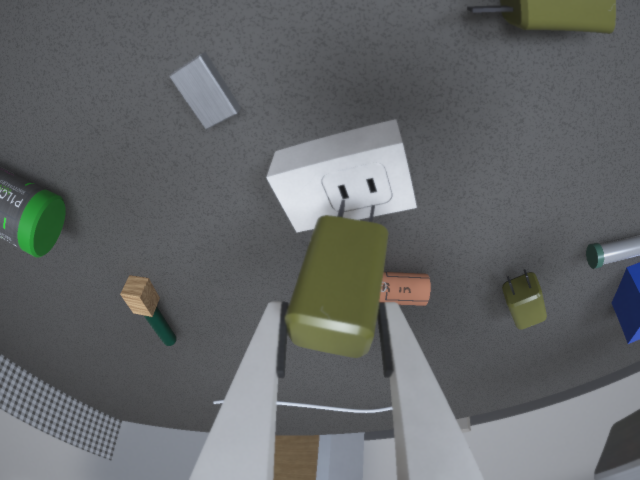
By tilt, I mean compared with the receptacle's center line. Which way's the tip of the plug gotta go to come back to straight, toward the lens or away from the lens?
Away
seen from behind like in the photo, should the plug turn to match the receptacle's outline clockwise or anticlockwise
anticlockwise
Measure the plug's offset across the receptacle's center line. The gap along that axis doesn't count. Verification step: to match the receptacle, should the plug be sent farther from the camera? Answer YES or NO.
NO
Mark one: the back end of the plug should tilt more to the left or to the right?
right
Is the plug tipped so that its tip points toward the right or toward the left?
Its tip points toward the right.
